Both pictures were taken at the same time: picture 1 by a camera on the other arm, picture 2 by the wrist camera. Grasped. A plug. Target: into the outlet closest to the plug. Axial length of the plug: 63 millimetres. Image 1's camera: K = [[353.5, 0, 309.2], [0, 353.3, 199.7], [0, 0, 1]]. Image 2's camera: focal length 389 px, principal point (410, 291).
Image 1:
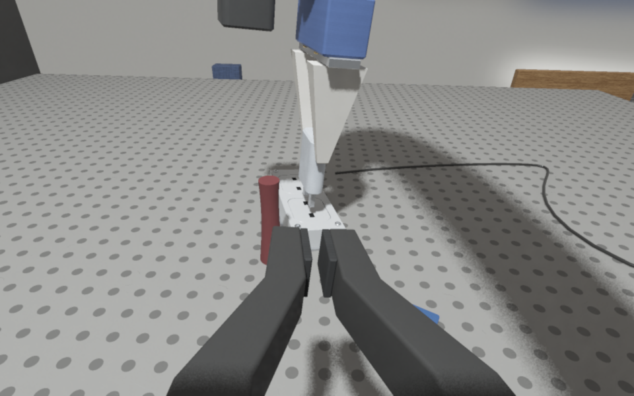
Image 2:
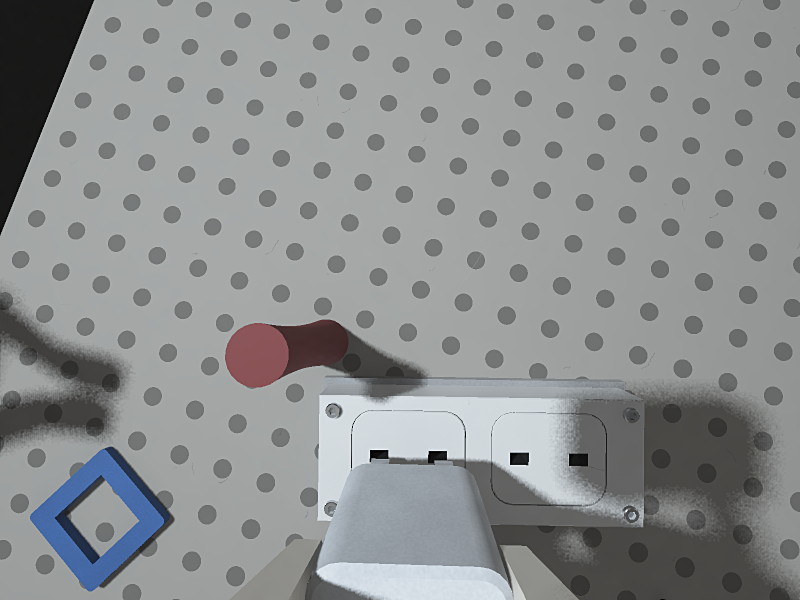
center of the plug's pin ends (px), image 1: (308, 199)
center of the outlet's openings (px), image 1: (308, 209)
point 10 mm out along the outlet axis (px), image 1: (309, 199)
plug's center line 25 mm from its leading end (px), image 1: (310, 175)
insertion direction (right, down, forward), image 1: [-0.10, 0.87, 0.49]
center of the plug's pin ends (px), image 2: (411, 464)
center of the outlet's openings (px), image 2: (408, 456)
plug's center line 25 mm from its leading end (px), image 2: (410, 502)
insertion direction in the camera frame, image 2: [0.01, 0.01, 1.00]
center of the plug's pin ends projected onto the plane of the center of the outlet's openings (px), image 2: (412, 454)
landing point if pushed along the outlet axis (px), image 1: (307, 208)
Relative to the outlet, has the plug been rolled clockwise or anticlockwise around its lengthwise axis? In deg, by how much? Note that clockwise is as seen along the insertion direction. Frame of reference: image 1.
1 degree clockwise
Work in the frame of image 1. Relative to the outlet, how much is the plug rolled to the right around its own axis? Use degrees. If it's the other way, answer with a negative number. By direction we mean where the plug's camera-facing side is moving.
-1
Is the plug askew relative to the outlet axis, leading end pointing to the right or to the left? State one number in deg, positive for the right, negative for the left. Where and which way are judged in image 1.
0
